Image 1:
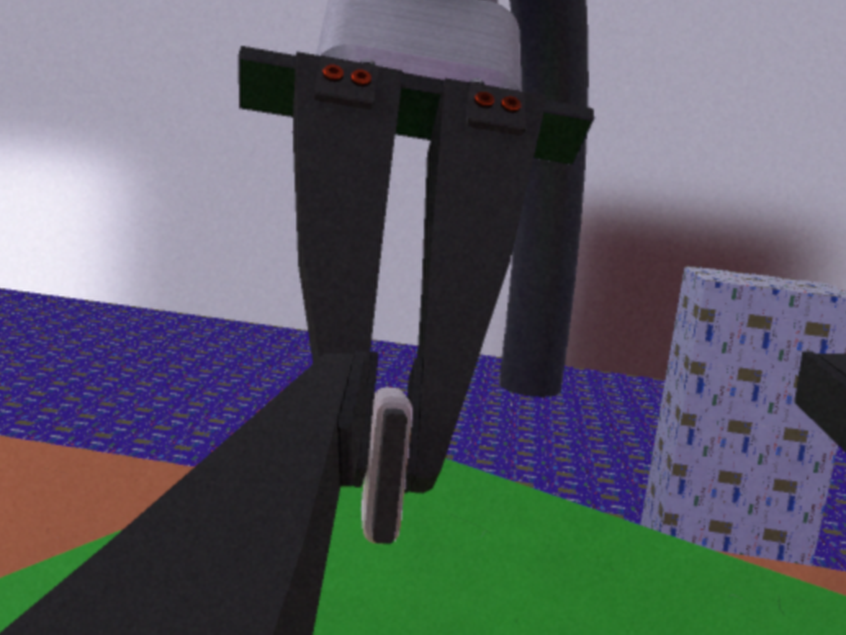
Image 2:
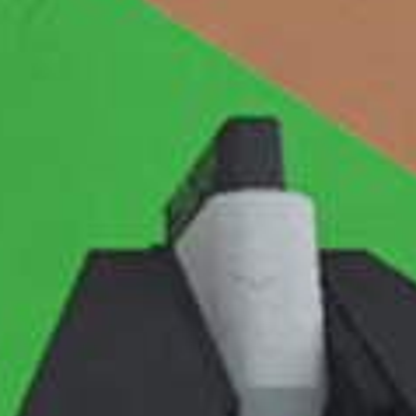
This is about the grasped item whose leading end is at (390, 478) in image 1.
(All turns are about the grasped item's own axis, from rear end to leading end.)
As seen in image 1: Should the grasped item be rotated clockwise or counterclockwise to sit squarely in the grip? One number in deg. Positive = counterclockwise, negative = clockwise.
-2
